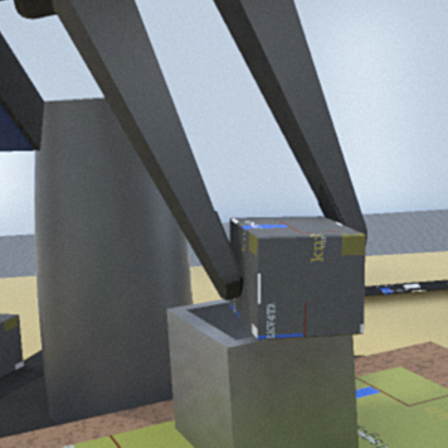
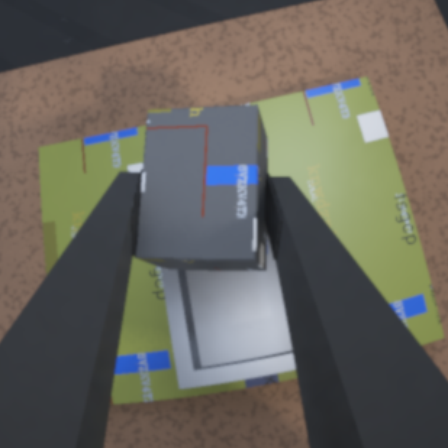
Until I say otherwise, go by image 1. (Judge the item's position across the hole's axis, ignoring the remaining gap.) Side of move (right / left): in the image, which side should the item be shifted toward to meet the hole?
Left

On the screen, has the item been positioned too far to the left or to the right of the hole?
It has been positioned too far to the right.

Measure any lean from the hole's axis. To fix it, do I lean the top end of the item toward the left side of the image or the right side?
Left side

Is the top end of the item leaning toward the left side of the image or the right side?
Right side

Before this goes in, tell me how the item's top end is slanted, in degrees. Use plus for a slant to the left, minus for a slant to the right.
-4.2°

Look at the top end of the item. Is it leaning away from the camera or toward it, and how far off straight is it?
Away from the camera, 1.9 degrees

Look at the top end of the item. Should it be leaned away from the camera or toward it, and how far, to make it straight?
Toward the camera, 1.9 degrees

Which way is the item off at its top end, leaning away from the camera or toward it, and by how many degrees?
Away from the camera, 1.9°

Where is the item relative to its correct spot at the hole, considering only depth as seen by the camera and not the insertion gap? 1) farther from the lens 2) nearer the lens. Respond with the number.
2

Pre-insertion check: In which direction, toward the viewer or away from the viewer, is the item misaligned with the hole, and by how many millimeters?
Toward the viewer, 20.1 mm
